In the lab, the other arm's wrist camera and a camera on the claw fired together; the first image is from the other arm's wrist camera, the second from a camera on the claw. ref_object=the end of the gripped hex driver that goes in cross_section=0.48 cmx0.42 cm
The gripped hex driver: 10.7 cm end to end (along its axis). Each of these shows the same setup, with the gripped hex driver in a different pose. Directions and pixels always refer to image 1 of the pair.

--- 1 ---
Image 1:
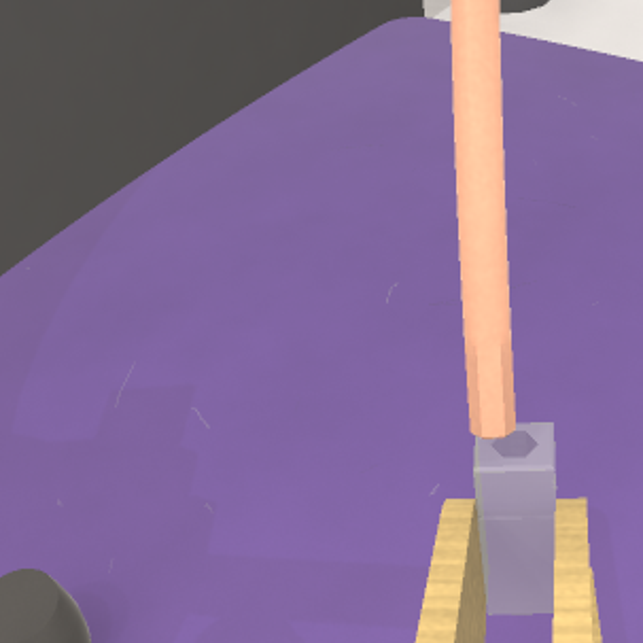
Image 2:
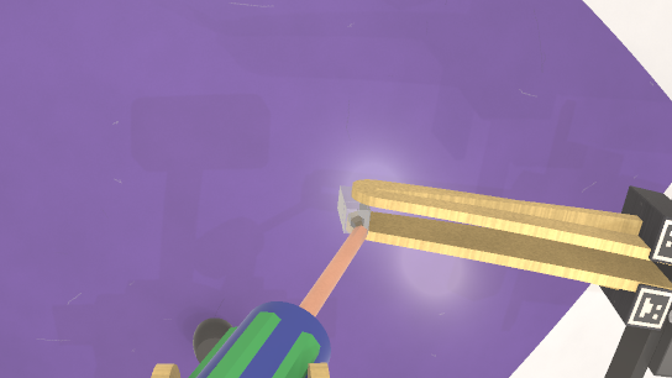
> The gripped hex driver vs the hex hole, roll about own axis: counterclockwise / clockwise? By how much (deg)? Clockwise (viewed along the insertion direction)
Counterclockwise, 4 deg

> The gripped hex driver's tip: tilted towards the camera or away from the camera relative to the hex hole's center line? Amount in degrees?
Towards, 21 deg

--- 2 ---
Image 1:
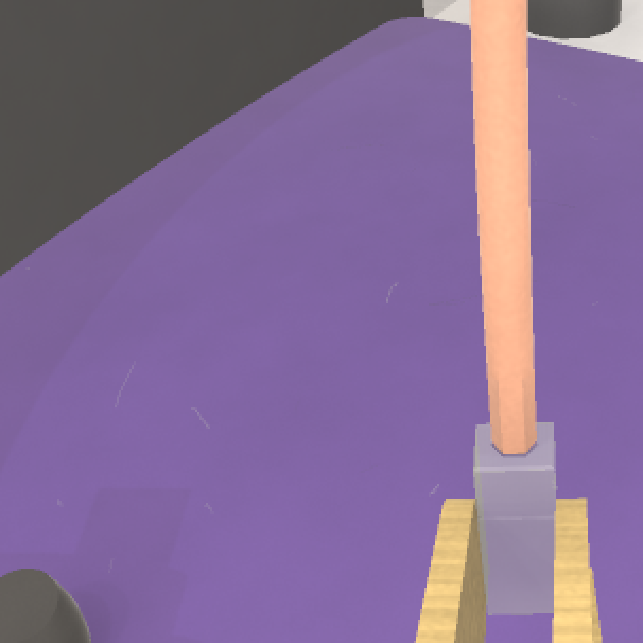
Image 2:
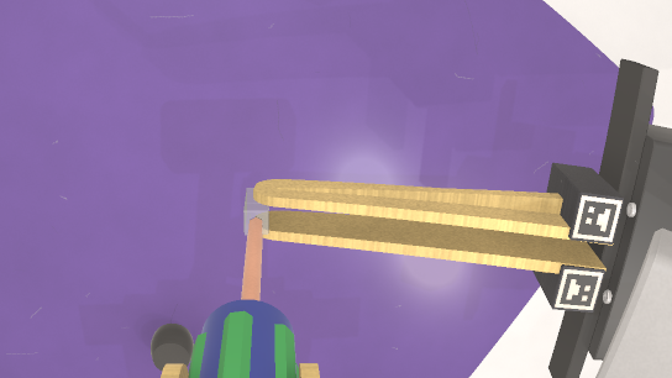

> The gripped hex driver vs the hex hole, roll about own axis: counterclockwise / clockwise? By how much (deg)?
0 deg

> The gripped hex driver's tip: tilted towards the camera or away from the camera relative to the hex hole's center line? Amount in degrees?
0 deg

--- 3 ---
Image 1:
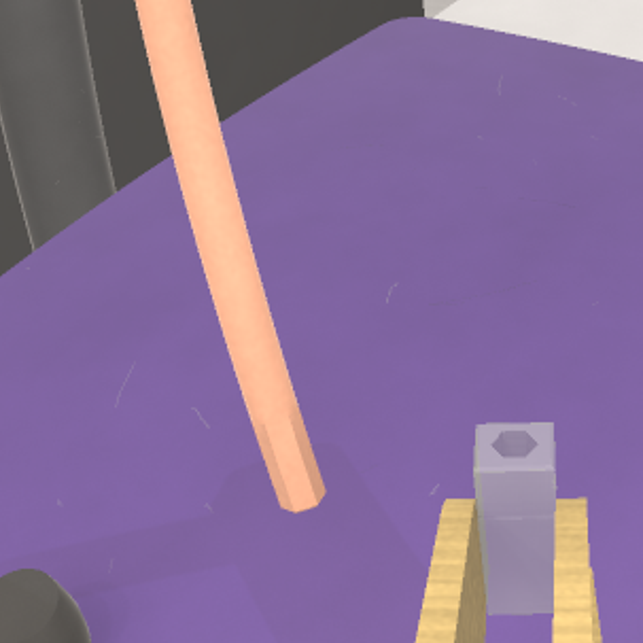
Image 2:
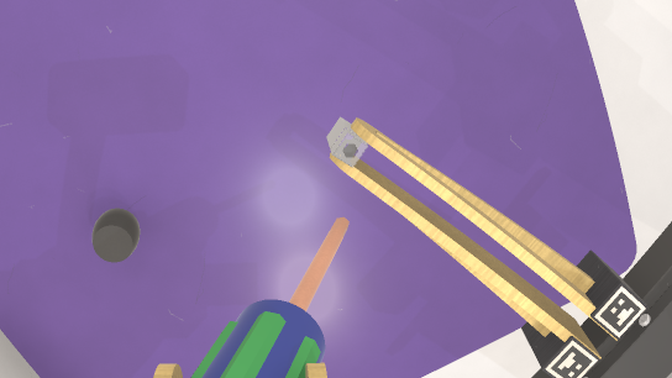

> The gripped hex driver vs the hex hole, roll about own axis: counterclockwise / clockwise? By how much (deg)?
Counterclockwise, 21 deg

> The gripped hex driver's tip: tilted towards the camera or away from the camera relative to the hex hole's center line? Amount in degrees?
Towards, 16 deg

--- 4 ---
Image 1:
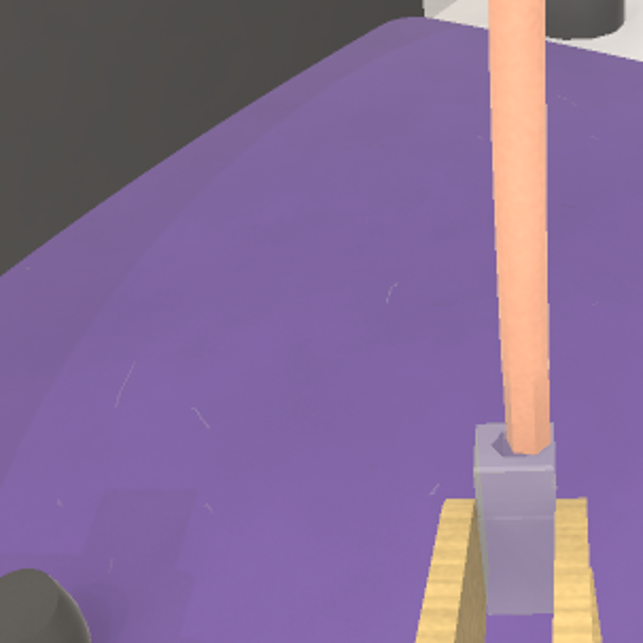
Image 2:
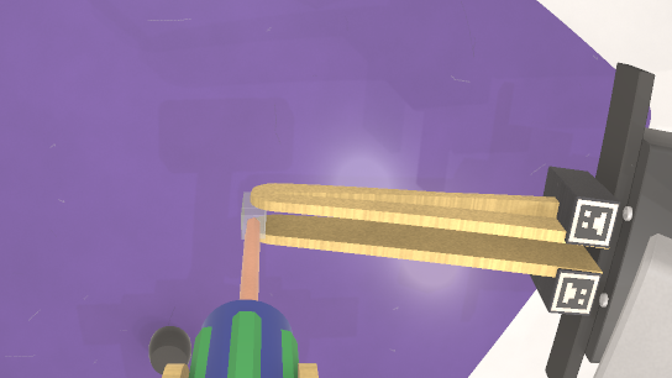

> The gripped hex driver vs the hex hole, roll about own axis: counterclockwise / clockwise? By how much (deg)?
Clockwise, 11 deg

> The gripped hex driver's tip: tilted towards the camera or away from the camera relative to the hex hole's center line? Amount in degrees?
0 deg

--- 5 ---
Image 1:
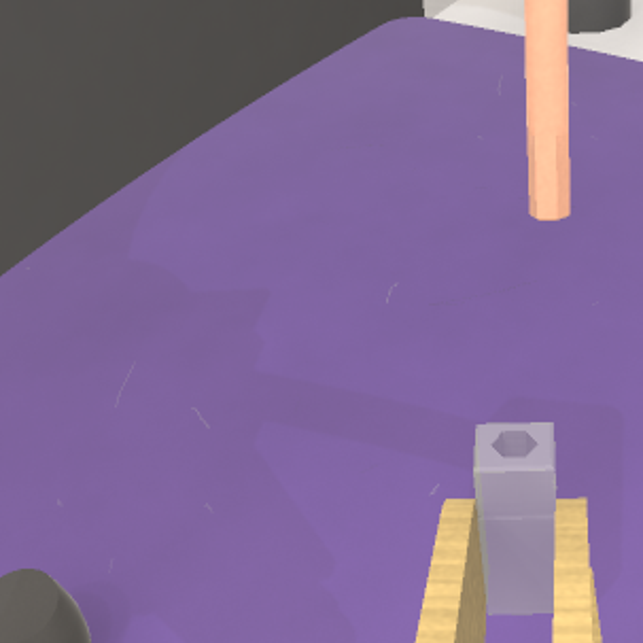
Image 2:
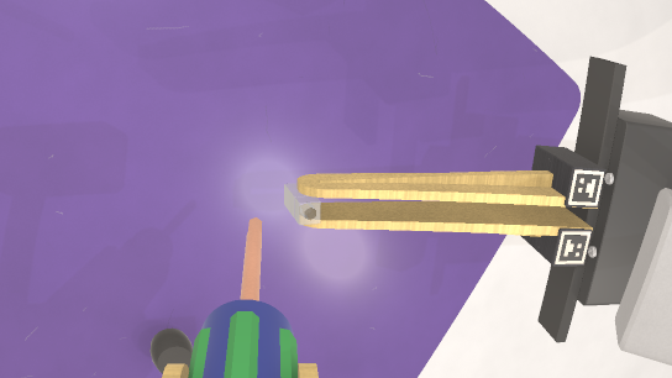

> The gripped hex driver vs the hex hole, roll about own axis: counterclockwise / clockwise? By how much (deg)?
Clockwise, 9 deg

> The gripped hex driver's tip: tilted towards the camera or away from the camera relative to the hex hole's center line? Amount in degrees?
Towards, 13 deg
